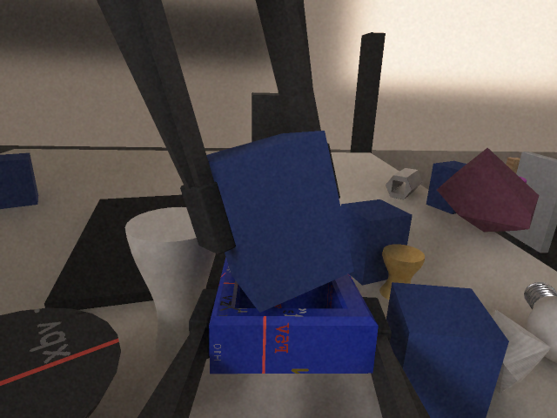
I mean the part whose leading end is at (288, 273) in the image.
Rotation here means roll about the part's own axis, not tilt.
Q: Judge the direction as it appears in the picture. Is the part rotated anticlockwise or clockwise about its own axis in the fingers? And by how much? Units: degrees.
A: clockwise, 13°
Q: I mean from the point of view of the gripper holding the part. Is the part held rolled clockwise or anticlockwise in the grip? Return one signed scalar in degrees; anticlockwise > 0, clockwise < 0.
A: -13
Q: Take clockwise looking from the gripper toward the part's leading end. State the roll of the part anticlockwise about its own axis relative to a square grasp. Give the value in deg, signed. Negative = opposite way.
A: -13
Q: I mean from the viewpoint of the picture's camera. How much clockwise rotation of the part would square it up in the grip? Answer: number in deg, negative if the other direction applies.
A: -13
